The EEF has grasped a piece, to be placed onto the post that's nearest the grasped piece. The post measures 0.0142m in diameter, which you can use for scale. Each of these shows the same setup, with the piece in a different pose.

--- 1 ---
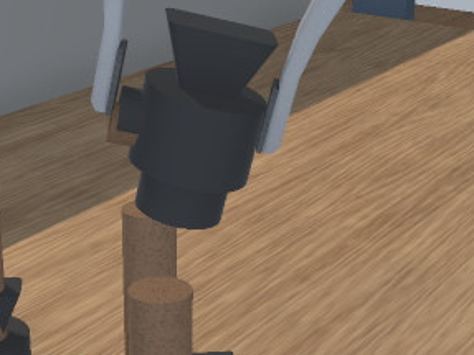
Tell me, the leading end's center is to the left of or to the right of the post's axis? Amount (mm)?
3.8 mm right
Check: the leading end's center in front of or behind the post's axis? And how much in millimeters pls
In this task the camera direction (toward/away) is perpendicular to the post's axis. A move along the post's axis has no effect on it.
1.6 mm behind
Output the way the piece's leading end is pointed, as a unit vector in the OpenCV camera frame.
[-0.27, 0.88, 0.38]
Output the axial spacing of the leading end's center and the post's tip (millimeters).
18.0

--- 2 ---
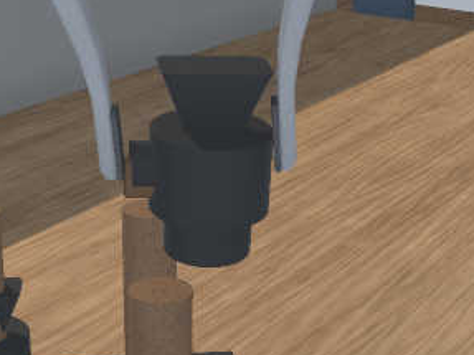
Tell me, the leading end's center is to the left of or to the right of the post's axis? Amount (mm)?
10.1 mm right
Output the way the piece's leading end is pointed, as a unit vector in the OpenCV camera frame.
[-0.08, 0.90, 0.43]
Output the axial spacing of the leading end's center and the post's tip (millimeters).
9.8
